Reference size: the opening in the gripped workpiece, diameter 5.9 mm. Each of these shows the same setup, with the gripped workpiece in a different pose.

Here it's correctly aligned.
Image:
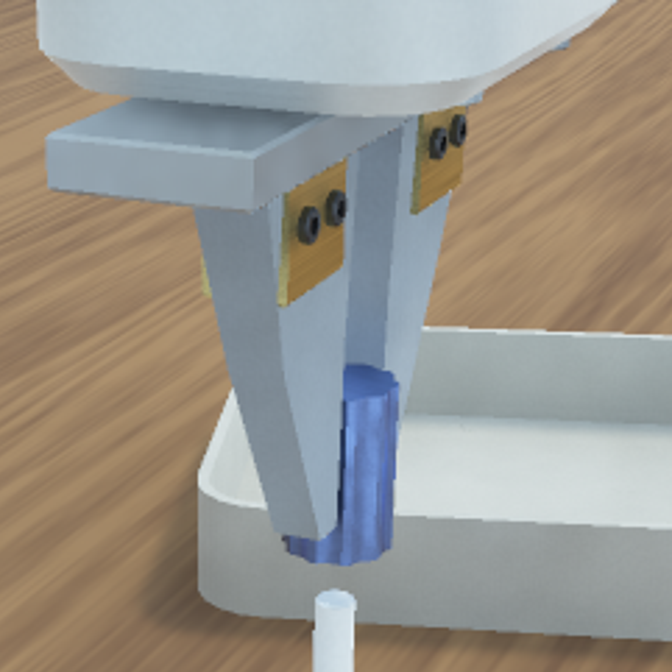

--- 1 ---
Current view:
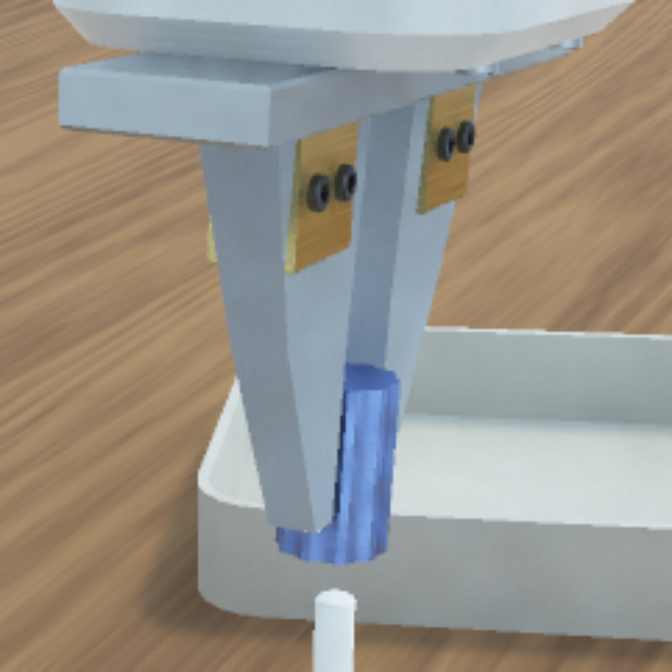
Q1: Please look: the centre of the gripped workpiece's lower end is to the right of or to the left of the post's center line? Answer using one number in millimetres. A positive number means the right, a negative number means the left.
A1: -1
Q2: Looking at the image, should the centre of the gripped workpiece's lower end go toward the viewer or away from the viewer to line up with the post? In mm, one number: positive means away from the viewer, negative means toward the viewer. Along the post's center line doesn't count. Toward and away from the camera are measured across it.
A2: 5
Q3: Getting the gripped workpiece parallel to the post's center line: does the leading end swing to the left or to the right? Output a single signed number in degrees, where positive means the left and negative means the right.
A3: -2
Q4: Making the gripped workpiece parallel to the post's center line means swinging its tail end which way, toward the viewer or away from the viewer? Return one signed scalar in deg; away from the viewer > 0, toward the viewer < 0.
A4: -4
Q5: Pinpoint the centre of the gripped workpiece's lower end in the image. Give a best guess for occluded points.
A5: (330, 545)
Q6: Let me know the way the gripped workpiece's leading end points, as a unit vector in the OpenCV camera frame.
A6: [-0.03, 0.90, 0.44]

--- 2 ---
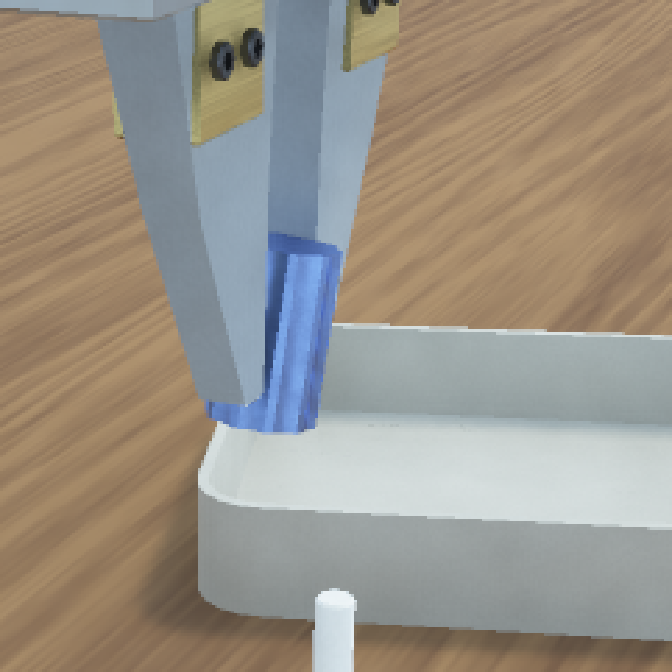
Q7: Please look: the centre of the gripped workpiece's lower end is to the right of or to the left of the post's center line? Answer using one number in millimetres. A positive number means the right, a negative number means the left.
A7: -11
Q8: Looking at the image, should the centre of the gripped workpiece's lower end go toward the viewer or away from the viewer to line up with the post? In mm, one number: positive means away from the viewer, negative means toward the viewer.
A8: -1
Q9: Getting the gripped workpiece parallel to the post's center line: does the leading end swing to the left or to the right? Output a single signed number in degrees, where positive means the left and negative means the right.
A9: -7
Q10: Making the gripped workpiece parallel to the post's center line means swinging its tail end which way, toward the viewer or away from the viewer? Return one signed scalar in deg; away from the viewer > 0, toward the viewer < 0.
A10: -6
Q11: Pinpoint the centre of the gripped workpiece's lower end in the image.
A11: (259, 418)
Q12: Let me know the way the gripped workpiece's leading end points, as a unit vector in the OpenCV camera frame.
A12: [-0.12, 0.90, 0.41]

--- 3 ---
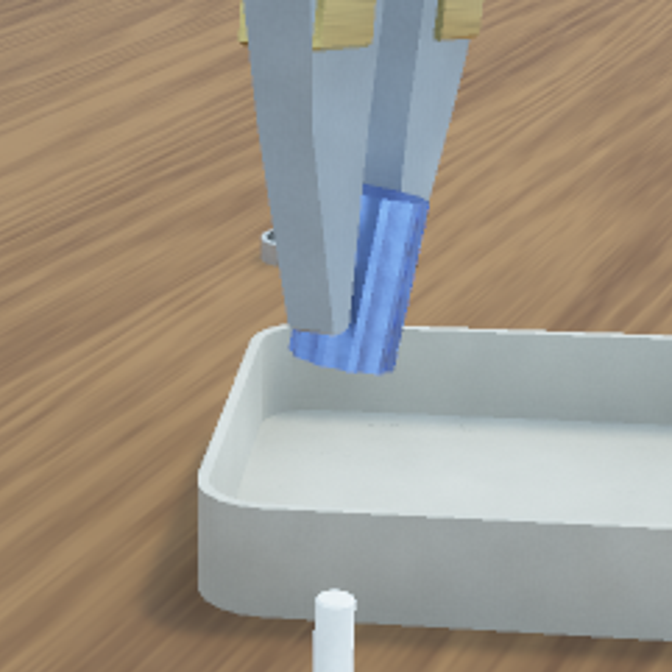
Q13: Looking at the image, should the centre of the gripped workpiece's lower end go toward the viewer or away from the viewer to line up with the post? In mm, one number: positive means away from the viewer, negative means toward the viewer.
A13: -18
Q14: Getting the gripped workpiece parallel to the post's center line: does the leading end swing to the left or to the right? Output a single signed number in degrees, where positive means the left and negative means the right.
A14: -10
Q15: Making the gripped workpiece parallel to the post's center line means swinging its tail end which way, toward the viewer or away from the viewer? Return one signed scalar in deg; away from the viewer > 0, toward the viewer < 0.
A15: -8
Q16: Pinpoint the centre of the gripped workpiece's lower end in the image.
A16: (341, 360)
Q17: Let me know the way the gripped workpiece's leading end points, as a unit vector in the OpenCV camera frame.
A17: [-0.17, 0.91, 0.39]

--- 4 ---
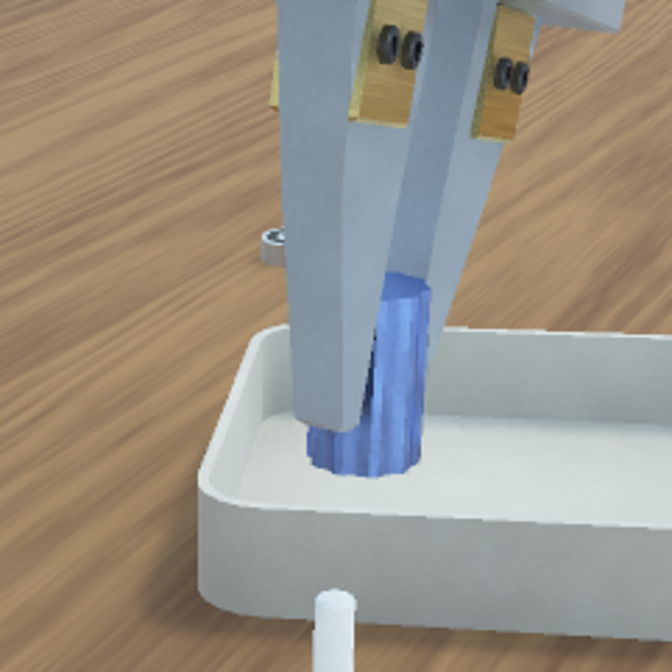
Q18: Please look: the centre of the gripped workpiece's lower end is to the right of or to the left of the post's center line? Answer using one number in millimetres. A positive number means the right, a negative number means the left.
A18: 3
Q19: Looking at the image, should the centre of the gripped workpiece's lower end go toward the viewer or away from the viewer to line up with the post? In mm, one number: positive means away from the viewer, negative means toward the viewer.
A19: 2
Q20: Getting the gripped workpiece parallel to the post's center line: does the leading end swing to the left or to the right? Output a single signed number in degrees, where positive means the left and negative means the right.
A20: 0
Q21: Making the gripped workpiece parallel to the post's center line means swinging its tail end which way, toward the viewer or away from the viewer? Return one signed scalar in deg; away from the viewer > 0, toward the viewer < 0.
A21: -2
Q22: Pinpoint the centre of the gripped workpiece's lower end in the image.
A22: (363, 458)
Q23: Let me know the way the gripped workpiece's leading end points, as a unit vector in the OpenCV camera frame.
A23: [0.00, 0.88, 0.48]

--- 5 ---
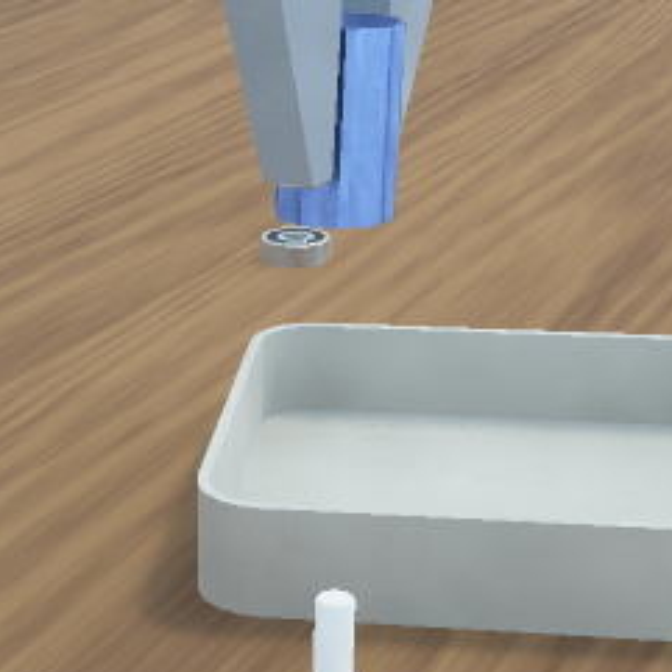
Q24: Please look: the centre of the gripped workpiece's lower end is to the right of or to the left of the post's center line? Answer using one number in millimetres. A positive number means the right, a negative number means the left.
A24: -2
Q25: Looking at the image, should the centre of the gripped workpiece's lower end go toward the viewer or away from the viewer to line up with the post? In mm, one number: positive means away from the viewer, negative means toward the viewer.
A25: -1
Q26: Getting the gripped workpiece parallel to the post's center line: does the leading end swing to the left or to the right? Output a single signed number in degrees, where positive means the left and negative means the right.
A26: -1
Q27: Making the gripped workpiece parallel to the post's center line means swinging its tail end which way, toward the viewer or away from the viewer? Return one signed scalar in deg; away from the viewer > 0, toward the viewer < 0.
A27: -2
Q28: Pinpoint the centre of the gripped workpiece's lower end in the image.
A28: (334, 215)
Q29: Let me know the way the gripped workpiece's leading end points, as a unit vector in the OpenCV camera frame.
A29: [-0.01, 0.88, 0.47]

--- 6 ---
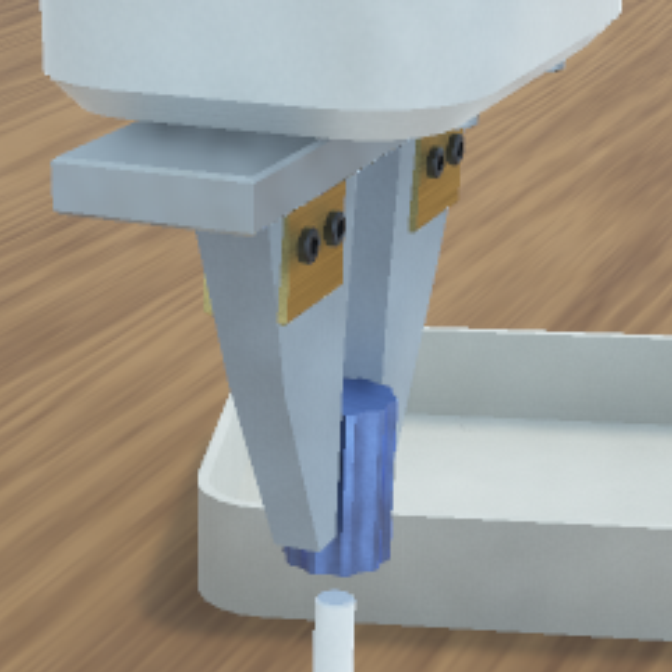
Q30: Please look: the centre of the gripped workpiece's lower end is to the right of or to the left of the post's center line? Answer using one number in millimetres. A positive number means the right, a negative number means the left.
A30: 0
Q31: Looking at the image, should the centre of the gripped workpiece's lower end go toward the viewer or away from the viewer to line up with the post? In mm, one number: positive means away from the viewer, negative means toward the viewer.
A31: -3
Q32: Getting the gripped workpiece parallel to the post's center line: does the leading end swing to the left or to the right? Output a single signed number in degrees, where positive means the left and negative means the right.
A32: 0
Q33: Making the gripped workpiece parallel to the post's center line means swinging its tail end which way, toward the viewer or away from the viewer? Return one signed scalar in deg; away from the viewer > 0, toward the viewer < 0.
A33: 0
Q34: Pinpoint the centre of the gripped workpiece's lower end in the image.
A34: (336, 554)
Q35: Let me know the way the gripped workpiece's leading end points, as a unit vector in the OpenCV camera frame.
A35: [0.01, 0.86, 0.50]

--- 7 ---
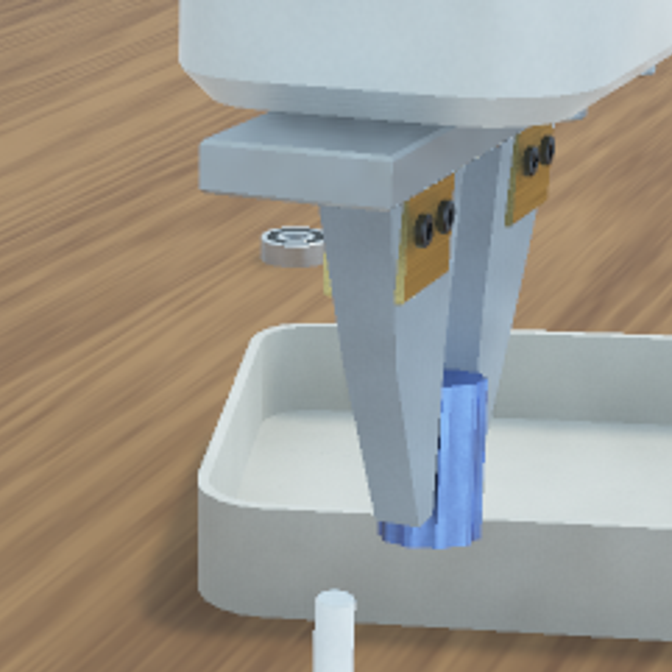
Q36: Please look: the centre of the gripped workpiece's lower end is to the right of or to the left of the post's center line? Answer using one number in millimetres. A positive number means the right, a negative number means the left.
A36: 13
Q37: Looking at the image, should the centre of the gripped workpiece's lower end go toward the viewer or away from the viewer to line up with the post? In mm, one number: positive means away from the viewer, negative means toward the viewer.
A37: -19
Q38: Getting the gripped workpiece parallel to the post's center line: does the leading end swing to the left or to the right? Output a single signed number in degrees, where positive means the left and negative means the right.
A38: 1
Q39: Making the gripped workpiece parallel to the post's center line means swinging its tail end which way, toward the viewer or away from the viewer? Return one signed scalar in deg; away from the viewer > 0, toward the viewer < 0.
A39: -9
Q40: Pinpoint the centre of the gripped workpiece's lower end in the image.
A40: (429, 535)
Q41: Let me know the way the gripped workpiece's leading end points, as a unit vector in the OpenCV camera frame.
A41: [0.01, 0.93, 0.36]
